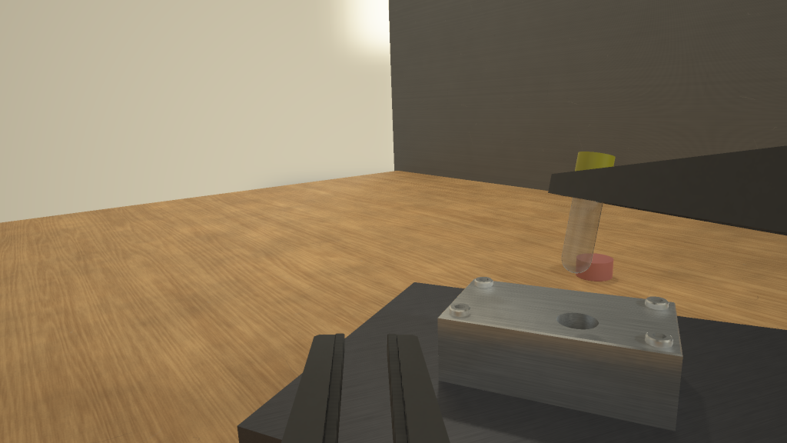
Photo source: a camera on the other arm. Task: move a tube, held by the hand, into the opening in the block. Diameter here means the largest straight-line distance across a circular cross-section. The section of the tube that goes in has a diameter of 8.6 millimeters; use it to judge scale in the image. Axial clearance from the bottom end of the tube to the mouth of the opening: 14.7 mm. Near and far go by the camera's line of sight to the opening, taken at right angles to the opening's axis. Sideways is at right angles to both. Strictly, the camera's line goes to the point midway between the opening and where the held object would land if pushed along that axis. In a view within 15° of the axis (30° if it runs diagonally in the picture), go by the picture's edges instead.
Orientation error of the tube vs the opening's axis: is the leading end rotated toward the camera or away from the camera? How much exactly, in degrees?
toward, 14°

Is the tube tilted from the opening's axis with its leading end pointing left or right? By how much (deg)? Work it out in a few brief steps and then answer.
Leading end at (573, 272)
30 mm back along its center line: (592, 173)
If it were straight, that would be at (578, 172)
The difference has a component of 14.8 px right
At about 3.68 px/mm, that's 14.8 / 3.68 = 4.0 mm
Its tail end leans asin(4.0 / 30) = 8° that way, so its leading end points left
So: left, 8°

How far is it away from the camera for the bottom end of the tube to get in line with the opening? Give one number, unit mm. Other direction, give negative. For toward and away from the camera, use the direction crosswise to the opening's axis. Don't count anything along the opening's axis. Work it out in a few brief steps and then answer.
Leading end at (573, 272), opening at (577, 320)
Gap along the axis ≈ 14.7 mm
Pushed straight in, it lands at (571, 318)
Its miss has a component of 1.7 px away from the camera
Scale that way ≈ 1.32 px/mm
Offset = 1.7 / 1.32 = 1.3 mm
So: -1.3

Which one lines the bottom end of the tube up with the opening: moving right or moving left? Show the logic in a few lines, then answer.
Leading end at (573, 272), opening at (577, 320)
Gap along the axis ≈ 14.7 mm
Pushed straight in, it lands at (571, 318)
Its miss has a component of 5.8 px left
Scale that way ≈ 3.51 px/mm
Offset = 5.8 / 3.51 = 1.7 mm
So: right
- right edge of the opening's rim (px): (598, 323)
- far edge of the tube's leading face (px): (573, 272)
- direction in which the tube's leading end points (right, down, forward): [-0.17, 0.98, 0.05]
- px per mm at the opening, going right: 3.5
